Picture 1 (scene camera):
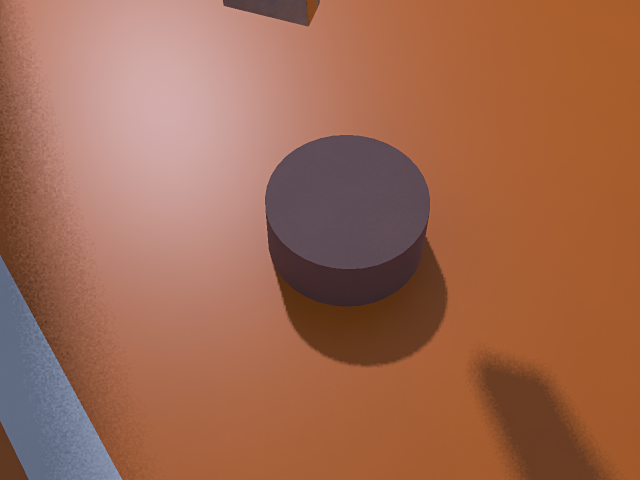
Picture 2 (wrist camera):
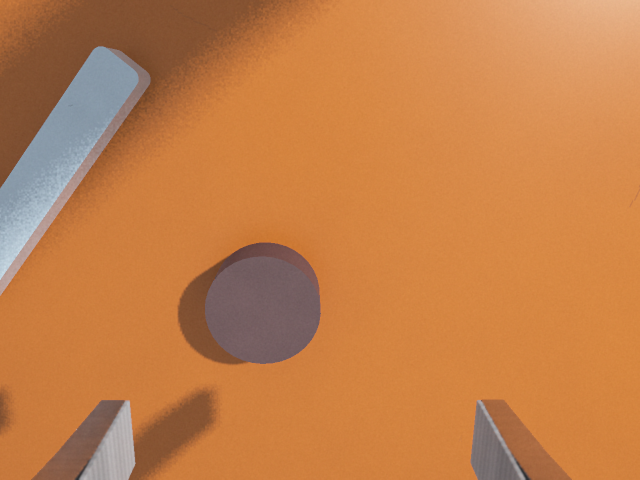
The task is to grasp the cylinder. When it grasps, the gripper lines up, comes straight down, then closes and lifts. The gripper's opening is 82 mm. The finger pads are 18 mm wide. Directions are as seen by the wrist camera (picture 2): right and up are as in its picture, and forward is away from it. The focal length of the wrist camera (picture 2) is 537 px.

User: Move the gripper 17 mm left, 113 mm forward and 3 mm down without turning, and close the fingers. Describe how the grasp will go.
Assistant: It slips out as the fingers close.

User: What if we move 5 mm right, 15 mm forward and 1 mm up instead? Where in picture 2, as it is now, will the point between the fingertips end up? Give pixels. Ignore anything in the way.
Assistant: [324, 408]

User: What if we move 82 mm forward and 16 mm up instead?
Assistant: [310, 317]
